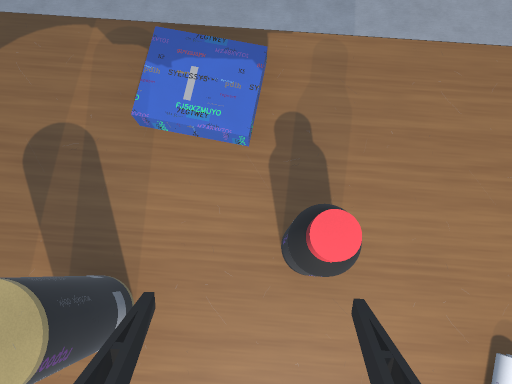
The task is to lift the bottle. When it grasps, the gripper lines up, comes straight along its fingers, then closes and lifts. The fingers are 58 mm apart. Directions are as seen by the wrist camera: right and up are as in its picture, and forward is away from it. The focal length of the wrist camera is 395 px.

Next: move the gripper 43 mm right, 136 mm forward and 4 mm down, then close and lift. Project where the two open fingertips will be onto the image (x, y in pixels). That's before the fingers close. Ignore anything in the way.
(277, 247) and (368, 250)

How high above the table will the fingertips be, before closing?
61 mm

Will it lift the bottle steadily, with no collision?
Yes

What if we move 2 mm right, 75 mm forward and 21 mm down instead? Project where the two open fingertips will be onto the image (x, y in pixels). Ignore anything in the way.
(198, 300) and (318, 304)

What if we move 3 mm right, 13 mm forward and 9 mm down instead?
(173, 316) and (351, 322)

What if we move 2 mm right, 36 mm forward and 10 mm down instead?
(183, 298) and (333, 303)

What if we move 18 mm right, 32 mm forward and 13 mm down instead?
(225, 312) and (380, 317)

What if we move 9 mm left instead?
(125, 299) and (322, 306)

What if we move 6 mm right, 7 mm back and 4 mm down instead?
(169, 323) and (379, 330)

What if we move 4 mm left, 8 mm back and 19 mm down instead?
(133, 376) and (345, 383)
